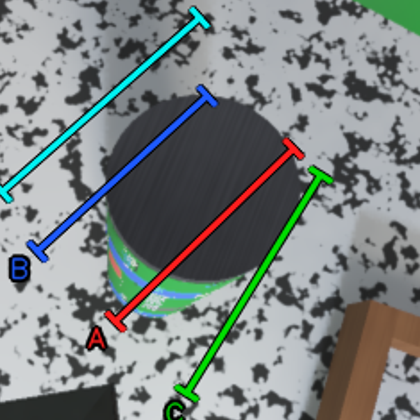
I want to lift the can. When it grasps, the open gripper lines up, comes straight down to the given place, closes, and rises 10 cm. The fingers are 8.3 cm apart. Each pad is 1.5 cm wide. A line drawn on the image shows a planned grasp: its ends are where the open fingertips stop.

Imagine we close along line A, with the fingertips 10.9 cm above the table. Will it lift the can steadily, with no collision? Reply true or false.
true
